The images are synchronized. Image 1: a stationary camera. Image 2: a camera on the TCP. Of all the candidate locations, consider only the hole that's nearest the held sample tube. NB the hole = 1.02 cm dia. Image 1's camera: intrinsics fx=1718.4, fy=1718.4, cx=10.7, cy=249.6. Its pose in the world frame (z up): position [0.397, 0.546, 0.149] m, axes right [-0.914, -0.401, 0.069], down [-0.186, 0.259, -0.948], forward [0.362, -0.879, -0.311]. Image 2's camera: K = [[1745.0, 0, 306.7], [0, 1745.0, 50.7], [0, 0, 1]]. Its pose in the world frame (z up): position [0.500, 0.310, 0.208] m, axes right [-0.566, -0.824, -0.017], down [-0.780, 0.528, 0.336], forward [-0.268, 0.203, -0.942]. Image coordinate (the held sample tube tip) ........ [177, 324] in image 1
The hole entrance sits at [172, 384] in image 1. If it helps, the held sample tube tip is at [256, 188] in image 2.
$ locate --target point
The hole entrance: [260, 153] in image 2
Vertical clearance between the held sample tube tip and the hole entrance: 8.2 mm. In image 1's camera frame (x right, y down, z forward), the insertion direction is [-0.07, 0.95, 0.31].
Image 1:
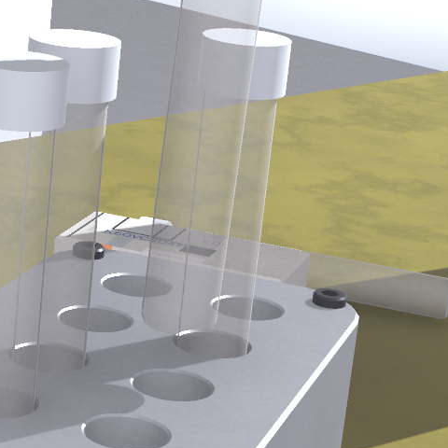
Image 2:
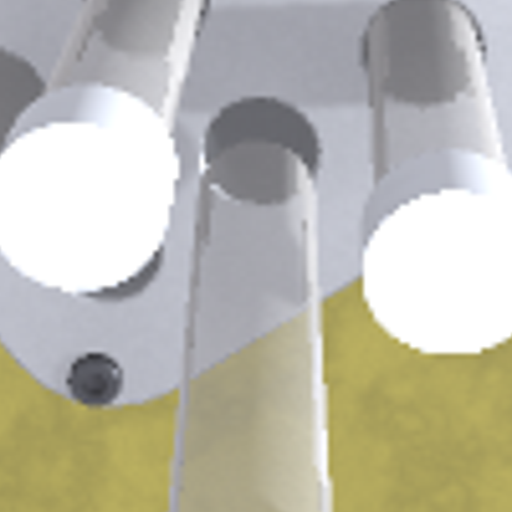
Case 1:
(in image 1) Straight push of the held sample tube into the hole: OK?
Yes. It's lined up and straight, so push it straight in.
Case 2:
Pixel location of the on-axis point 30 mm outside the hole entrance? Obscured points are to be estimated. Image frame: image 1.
[196, 157]
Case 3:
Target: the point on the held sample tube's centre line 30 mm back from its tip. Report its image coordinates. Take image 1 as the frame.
[209, 91]
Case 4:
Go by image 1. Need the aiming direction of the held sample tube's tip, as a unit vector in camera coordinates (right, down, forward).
[-0.10, 0.95, 0.29]
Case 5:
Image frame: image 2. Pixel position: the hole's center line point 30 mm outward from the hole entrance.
[242, 315]
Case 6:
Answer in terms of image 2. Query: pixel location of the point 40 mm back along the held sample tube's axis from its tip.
[250, 451]
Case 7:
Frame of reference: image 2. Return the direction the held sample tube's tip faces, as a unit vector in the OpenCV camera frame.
[-0.02, -0.33, 0.94]
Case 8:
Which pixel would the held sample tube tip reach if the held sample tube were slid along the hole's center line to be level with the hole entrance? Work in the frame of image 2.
[260, 150]
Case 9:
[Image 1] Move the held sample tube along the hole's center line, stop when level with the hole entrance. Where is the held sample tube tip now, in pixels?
[171, 383]
